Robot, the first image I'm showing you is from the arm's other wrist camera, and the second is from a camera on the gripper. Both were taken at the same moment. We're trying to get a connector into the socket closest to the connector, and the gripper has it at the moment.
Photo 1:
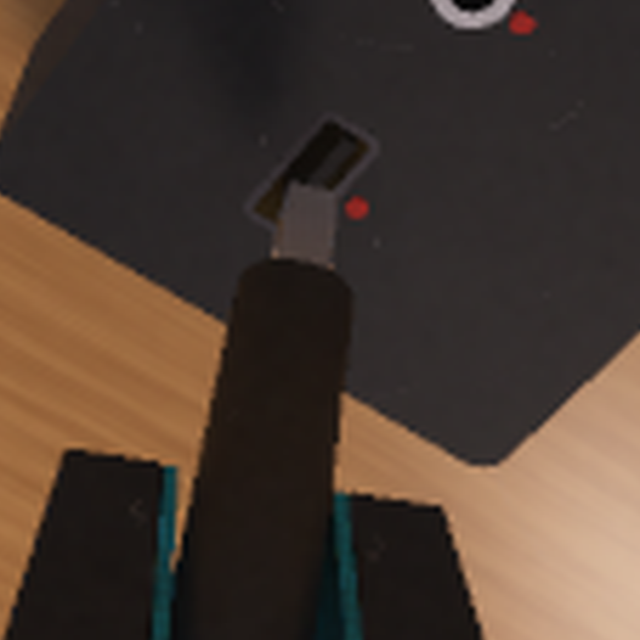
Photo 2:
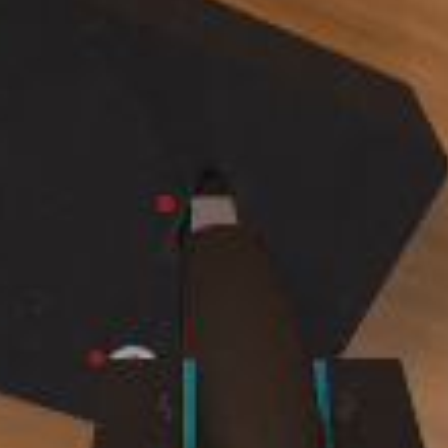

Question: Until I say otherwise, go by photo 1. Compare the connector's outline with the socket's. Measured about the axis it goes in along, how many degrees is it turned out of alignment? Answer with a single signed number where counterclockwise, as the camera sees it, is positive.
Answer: +24 degrees
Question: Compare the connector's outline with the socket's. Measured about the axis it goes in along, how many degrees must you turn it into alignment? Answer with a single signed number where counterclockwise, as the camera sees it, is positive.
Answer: -24 degrees
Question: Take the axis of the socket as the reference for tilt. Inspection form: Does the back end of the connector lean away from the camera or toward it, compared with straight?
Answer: The back end leans 3° away from the camera.
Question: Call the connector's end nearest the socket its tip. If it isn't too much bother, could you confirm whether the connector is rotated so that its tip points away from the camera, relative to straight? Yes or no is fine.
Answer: No
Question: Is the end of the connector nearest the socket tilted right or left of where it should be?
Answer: right
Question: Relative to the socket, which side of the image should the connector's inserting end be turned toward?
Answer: Left
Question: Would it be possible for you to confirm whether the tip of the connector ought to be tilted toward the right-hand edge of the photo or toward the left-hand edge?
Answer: It ought to be tilted toward the left-hand edge.
